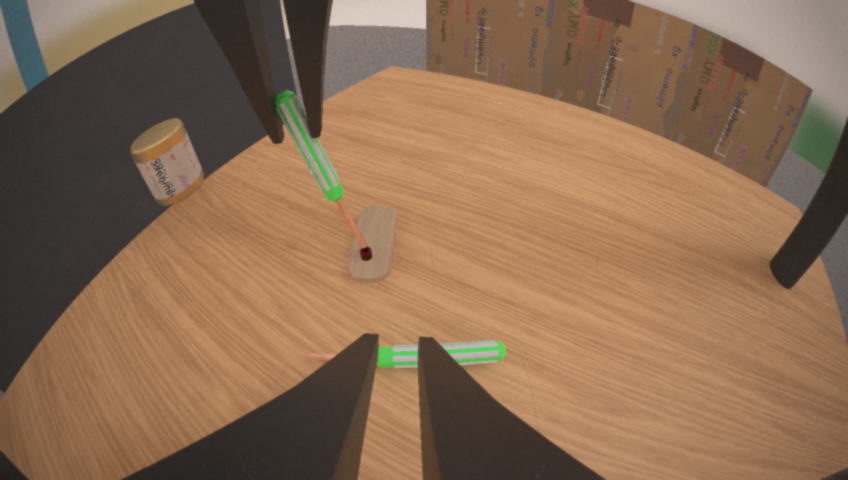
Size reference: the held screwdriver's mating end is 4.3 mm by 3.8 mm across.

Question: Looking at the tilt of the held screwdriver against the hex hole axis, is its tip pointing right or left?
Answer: Right
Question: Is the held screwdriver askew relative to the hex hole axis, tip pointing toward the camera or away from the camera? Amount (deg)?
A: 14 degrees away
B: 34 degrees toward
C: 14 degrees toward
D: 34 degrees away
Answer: C
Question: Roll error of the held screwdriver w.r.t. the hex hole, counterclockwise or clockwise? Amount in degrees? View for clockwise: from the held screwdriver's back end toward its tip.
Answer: Hard to tell from this view: probably between 30 degrees clockwise and 18 degrees counterclockwise. A closer look or another angle would help.
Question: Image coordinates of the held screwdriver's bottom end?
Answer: (364, 246)
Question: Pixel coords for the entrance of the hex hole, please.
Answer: (365, 250)
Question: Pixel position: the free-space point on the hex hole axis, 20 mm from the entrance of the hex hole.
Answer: (361, 228)
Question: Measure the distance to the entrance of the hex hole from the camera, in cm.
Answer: 22.2 cm
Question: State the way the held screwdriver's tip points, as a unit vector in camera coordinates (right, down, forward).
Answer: [0.33, 0.75, 0.57]
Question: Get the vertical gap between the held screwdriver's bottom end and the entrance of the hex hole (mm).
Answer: 3.9
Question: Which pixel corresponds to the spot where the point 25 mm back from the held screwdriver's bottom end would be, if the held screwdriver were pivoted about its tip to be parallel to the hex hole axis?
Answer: (358, 217)
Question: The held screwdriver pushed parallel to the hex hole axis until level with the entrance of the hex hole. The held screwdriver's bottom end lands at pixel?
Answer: (365, 250)
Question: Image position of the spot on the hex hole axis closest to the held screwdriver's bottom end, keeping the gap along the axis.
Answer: (364, 246)
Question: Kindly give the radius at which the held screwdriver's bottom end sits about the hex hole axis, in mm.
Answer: 0.1
